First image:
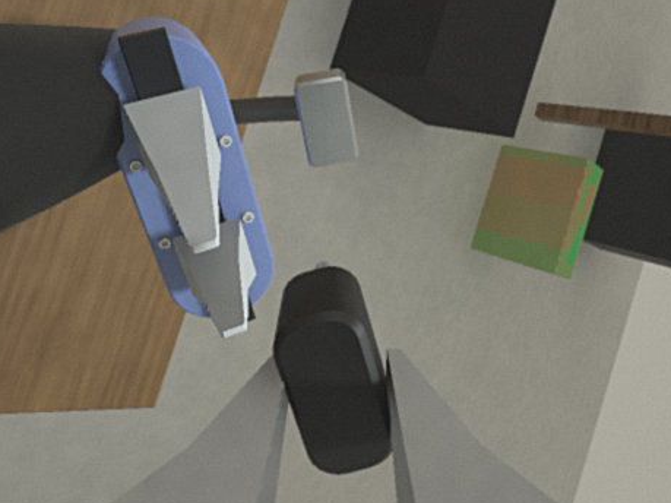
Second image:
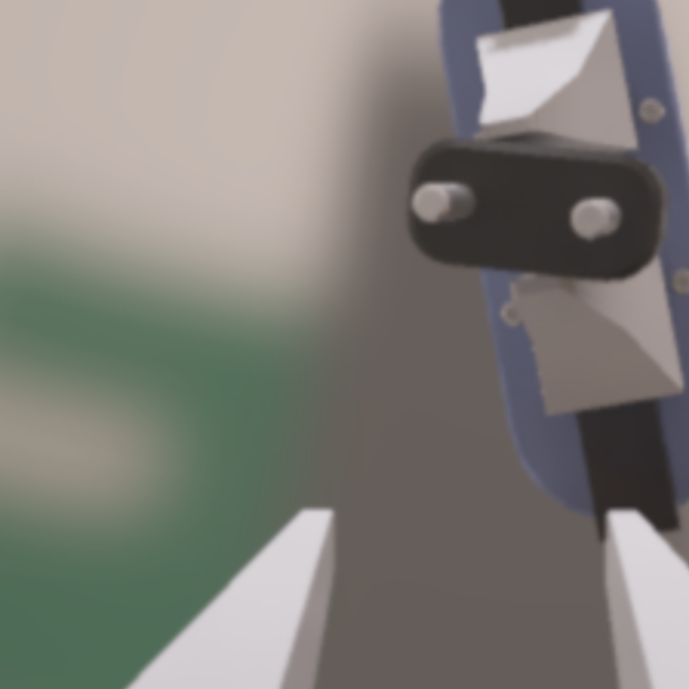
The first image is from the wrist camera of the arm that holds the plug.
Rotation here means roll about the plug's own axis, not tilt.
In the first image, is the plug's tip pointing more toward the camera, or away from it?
away
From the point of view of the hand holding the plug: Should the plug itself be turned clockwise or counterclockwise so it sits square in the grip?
clockwise
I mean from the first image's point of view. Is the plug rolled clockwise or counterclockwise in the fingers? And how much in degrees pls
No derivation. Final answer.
17° counterclockwise
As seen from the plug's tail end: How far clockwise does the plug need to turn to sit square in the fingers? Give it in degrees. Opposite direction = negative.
17
